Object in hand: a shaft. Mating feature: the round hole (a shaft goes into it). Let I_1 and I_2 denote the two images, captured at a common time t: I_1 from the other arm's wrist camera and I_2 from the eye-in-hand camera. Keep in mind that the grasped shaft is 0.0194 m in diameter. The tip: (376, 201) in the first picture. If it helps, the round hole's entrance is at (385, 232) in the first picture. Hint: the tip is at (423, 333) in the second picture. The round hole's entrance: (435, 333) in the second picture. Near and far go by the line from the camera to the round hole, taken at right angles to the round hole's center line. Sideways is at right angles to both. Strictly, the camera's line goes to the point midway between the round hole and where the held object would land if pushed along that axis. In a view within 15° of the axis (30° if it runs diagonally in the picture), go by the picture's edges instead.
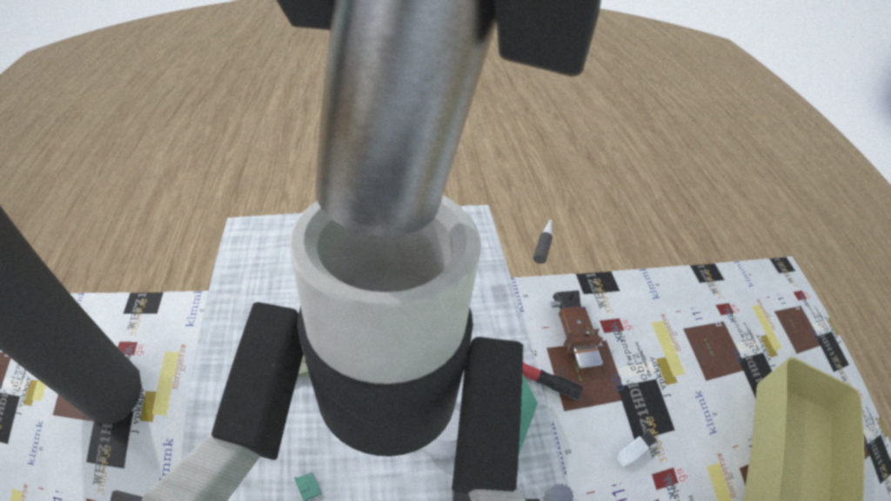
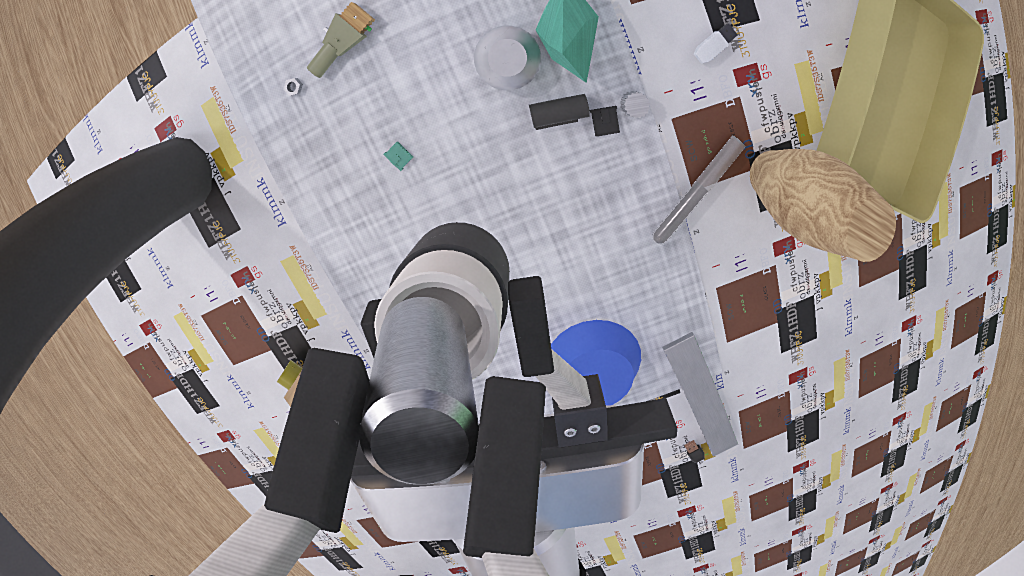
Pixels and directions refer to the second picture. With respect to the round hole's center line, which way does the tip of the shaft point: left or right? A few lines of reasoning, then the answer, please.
Tip at (423, 333)
30 mm back along its center line: (420, 405)
If it were straight, that would be at (394, 402)
The difference has a component of 25.8 px right
At about 5.68 px/mm, that's 25.8 / 5.68 = 4.5 mm
Its tail end leans asin(4.5 / 30) = 9° that way, so its tip points left
Answer: left
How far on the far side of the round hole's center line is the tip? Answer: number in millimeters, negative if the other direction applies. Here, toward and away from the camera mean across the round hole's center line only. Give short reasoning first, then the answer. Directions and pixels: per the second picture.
The second picture: tip at (423, 333), round hole at (435, 333)
The first picture: tip at (376, 201), round hole at (385, 232)
Let g be the gap along the axis, d the offset away from the second picture's camera, and s the offset to the right in the second picture
s ≈ -2.8 mm
In the second picture it looks 1.0 mm out along the axis: 0.44 g + 0.9 d + 0.02 s = 1.0
In the first picture it looks 4.8 mm out along the axis: 0.77 g - 0.46 d - 0.43 s = 4.8
Solving: g = 4.2 mm, d = -0.9 mm
Answer: -0.9
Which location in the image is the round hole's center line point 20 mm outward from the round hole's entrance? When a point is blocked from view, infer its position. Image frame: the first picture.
(388, 115)
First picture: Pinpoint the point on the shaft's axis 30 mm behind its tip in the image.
(414, 13)
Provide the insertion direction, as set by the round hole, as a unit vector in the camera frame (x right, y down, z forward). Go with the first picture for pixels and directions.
[-0.10, 0.75, 0.66]
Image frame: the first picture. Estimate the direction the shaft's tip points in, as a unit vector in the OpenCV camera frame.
[-0.24, 0.69, 0.68]
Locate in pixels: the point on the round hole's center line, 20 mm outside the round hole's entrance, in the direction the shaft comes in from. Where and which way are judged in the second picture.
(421, 373)
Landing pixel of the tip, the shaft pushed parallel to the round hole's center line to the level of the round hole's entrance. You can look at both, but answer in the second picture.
(426, 325)
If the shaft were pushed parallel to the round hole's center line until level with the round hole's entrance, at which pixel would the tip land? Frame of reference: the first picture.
(376, 222)
